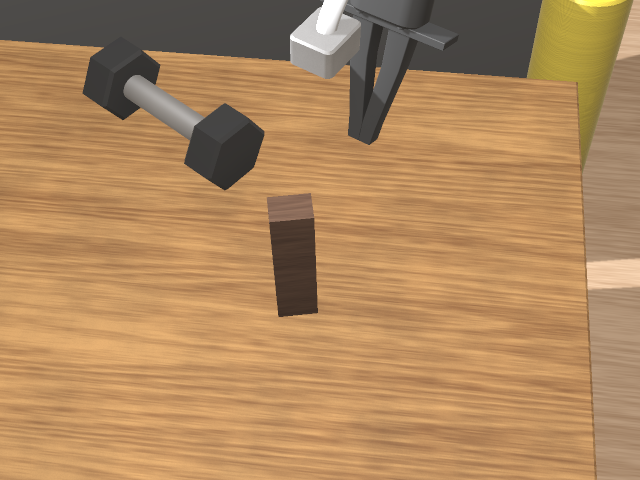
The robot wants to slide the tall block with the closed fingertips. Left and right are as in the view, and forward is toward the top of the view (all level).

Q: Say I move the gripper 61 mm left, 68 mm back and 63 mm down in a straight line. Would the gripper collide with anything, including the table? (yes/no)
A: no
